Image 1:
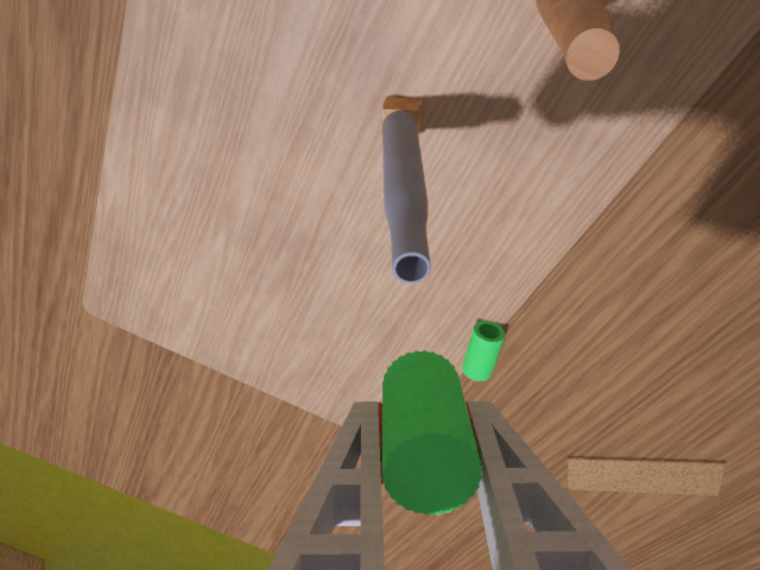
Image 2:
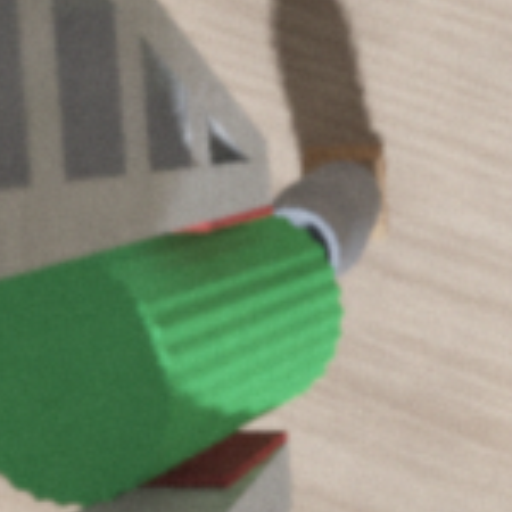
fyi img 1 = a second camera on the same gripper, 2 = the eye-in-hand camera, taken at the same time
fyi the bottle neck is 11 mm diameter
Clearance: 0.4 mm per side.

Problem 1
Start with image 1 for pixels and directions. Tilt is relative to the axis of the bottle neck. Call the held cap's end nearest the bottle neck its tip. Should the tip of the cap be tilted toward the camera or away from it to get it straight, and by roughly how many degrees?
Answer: Toward the camera, 18°

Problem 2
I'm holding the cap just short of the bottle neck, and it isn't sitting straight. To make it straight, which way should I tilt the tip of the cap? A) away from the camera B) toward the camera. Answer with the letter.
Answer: B

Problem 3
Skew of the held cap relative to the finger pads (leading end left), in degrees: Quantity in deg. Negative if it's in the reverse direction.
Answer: -2
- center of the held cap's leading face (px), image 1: (420, 385)
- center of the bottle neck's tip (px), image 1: (411, 268)
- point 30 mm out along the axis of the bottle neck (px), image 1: (417, 342)
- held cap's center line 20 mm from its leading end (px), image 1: (427, 438)
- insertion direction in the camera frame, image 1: [-0.01, -0.61, 0.79]
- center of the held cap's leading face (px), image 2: (248, 306)
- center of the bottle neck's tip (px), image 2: (291, 256)
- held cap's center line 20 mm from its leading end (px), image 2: (133, 351)
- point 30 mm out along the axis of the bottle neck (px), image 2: (261, 287)
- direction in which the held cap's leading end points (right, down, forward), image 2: [0.44, -0.11, 0.89]
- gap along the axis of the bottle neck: 43.3 mm
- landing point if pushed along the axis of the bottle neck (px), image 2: (294, 256)
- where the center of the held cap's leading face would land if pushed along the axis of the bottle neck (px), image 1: (411, 269)

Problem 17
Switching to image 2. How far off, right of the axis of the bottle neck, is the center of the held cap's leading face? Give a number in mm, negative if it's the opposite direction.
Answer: +0.4
